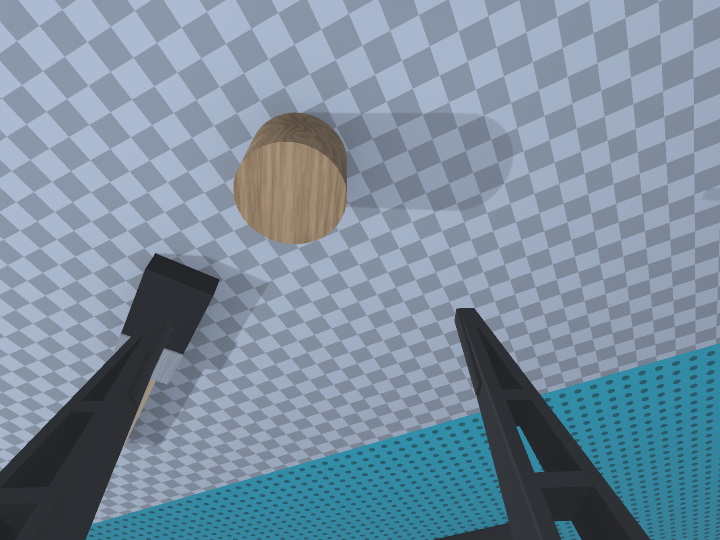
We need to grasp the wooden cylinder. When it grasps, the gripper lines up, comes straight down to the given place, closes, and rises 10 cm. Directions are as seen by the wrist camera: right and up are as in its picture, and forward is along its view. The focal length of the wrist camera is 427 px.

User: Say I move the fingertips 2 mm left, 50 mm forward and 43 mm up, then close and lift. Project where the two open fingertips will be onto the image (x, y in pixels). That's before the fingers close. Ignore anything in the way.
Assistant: (226, 187) and (419, 183)

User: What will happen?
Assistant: It's held firmly, and lifts cleanly.

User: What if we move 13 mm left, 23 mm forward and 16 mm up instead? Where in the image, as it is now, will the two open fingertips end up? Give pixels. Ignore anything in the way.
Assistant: (162, 259) and (395, 253)

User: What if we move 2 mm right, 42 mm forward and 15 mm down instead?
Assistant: (229, 351) and (433, 346)

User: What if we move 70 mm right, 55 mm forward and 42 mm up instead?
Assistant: (419, 192) and (606, 187)
